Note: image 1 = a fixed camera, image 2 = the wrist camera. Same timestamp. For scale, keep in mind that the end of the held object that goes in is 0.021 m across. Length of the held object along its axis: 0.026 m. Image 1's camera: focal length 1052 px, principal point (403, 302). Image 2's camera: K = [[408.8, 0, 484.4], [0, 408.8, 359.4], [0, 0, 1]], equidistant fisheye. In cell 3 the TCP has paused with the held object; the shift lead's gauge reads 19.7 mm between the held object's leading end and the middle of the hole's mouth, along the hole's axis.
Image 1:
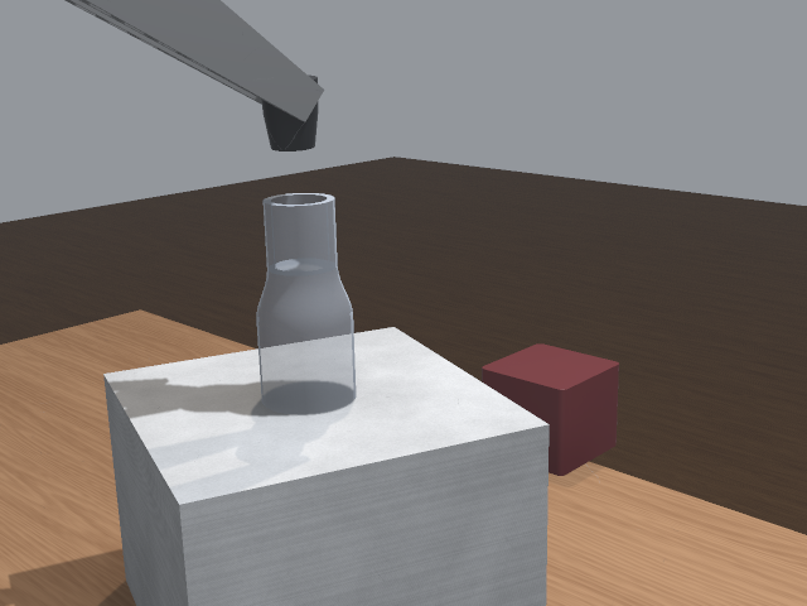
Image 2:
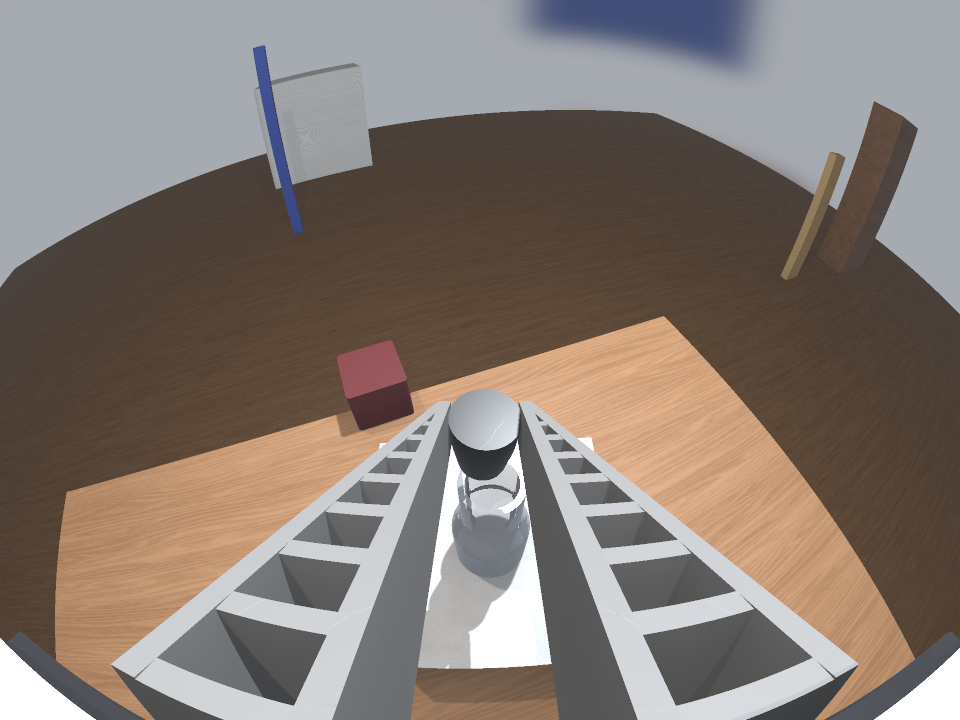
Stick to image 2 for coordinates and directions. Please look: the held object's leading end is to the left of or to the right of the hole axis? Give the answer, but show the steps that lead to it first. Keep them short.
Lower end at (482, 458), hole at (492, 483)
Gap along the axis ≈ 19.7 mm
Pushed straight in, it lands at (482, 483)
Its miss has a component of 10.0 px left
Scale that way ≈ 2.55 px/mm
Offset = 10.0 / 2.55 = 3.9 mm
=> Left
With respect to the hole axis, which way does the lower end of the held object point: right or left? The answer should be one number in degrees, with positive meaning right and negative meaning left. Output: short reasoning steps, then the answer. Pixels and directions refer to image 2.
Lower end at (482, 458)
20 mm back along its center line: (484, 428)
If it were straight, that would be at (481, 427)
The difference has a component of 2.9 px right
At about 3.21 px/mm, that's 2.9 / 3.21 = 0.9 mm
Its top leans asin(0.9 / 20) = 3° that way, so its lower end points left
=> -3
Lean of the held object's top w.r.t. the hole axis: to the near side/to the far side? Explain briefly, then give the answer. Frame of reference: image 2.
If it were straight, the held object would be seen about 30° from end-on
It's seen about 28° from end-on
Its top leans 30 - 28 = 2° to the near side, so its lower end points to the far side
=> Near side
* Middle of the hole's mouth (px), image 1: (298, 199)
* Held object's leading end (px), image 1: (293, 147)
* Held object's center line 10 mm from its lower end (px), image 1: (291, 121)
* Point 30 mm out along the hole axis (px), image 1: (294, 121)
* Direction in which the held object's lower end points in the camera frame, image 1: [0.03, 0.94, 0.33]
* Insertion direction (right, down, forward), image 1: [0.02, 0.96, 0.28]
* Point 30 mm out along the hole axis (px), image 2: (493, 443)
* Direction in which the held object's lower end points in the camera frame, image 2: [-0.05, 0.67, 0.74]
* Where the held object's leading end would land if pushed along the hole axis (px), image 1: (295, 197)
